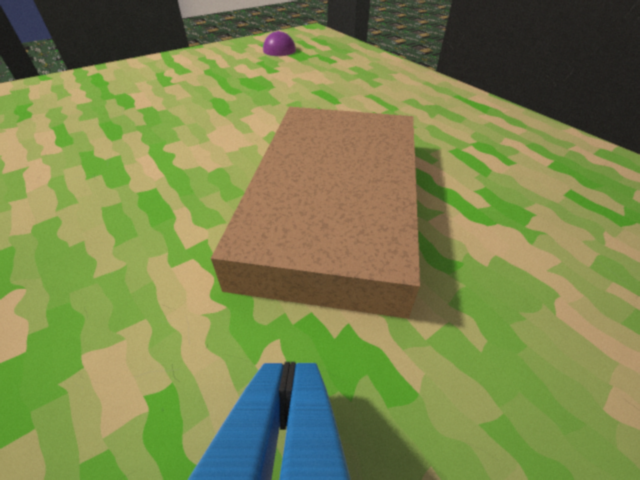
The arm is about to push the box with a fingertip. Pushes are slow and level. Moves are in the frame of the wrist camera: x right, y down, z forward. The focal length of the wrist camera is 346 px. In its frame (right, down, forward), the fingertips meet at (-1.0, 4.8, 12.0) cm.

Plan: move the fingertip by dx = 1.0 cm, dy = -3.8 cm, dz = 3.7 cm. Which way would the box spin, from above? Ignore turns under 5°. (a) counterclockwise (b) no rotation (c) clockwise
b

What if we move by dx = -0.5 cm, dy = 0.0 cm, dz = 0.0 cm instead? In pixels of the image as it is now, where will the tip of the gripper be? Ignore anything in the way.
(274, 378)

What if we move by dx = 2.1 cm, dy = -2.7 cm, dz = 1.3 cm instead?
(348, 295)

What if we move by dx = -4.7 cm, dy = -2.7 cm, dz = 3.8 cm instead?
(195, 287)

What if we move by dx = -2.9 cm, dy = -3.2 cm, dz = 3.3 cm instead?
(231, 276)
